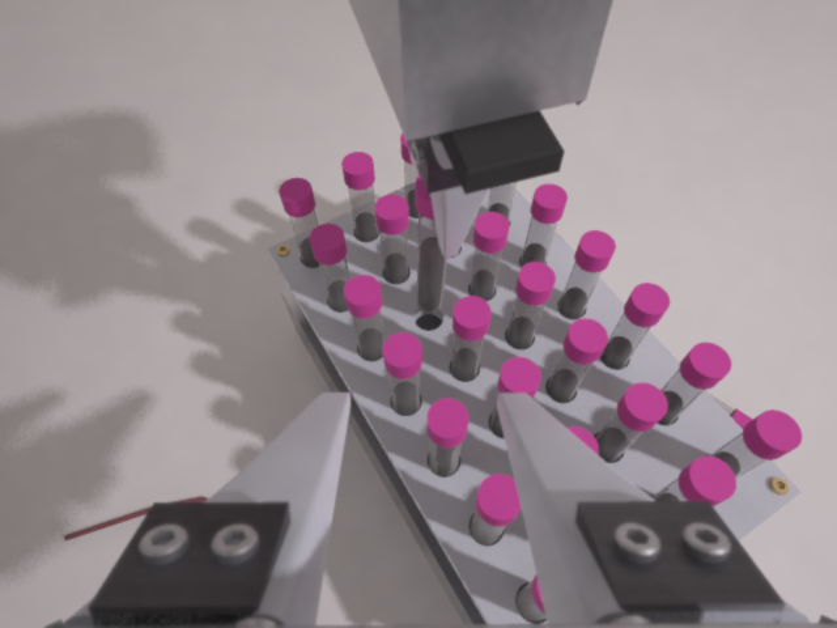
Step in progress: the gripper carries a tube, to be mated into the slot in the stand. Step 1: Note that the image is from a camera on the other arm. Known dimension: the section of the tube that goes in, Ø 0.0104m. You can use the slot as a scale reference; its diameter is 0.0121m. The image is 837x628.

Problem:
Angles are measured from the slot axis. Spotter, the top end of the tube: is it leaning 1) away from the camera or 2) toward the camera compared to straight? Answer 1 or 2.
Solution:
2

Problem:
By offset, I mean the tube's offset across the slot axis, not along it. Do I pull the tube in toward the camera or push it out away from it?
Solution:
Pull it in toward the camera, 3 mm.

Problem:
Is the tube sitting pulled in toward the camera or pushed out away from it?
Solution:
Pushed out away from the camera, 3 mm.
